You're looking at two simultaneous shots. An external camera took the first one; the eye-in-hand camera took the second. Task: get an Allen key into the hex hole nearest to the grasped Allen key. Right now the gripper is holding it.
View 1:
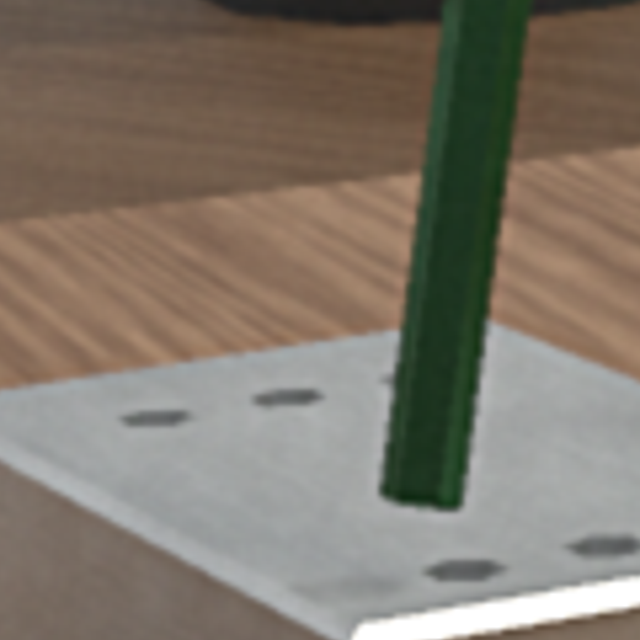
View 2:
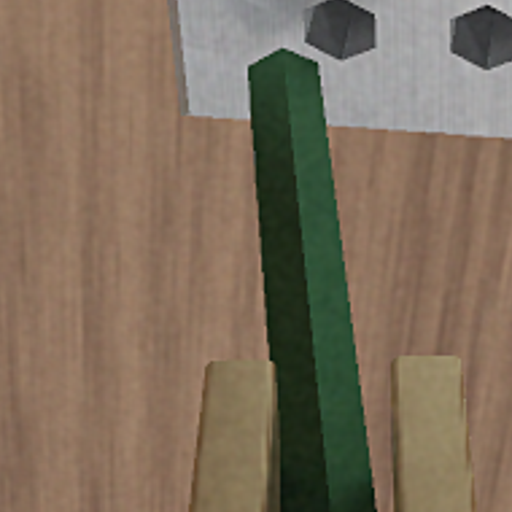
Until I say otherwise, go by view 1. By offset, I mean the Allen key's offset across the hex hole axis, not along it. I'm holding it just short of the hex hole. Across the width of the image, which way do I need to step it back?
To the right.
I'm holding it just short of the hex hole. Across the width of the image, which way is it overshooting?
To the left.
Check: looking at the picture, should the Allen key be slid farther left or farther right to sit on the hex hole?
Farther right
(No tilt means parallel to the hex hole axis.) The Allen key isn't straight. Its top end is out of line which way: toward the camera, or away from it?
away
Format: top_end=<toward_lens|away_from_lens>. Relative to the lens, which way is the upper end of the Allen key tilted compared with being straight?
top_end=away_from_lens
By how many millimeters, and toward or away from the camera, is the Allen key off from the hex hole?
1.9 mm toward the camera.
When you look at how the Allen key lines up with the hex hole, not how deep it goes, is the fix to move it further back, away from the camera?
Yes
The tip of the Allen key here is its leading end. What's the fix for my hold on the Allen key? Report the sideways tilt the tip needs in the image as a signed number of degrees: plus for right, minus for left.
11°
